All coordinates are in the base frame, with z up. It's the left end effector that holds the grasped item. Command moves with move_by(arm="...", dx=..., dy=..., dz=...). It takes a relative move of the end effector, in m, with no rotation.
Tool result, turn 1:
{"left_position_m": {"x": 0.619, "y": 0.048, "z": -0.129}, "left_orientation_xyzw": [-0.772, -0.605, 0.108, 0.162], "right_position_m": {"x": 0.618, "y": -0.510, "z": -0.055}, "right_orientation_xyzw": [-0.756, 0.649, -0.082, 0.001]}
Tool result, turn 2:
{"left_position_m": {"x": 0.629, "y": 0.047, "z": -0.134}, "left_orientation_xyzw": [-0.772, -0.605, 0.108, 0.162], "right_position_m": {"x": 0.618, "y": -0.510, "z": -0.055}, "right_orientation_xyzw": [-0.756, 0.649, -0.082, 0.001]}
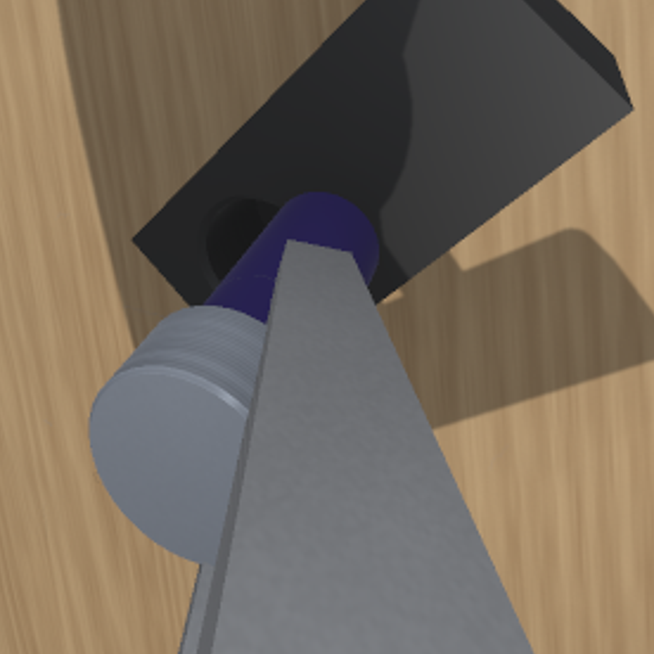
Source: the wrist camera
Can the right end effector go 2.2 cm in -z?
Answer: move_by(arm="right", dx=0.000, dy=0.000, dz=-0.022)

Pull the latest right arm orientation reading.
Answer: [-0.756, 0.649, -0.082, 0.001]

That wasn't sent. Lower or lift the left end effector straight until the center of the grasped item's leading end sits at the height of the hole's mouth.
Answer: move_by(arm="left", dx=0.000, dy=0.000, dz=0.000)

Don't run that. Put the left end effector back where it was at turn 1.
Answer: move_by(arm="left", dx=-0.010, dy=0.001, dz=0.005)
